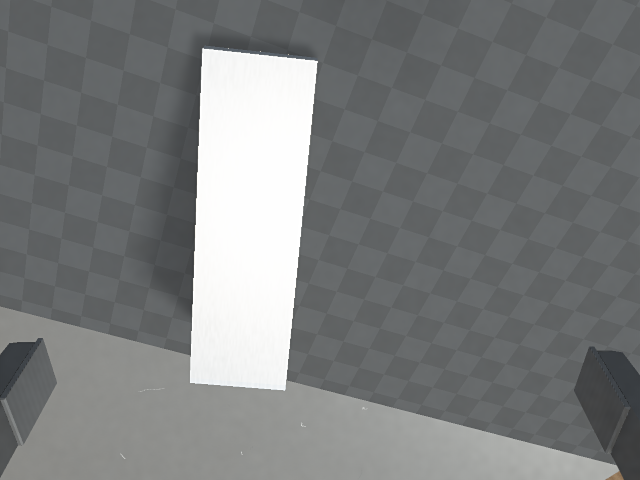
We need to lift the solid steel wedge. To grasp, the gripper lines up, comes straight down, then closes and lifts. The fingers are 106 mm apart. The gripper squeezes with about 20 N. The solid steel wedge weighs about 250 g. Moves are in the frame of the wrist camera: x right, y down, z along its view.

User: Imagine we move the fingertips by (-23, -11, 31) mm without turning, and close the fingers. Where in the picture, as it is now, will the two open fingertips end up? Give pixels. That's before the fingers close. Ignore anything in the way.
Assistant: (17, 291) and (433, 298)

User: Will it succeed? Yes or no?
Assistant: No

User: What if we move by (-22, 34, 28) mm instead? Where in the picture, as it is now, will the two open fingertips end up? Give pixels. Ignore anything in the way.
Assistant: (16, 472) and (442, 478)
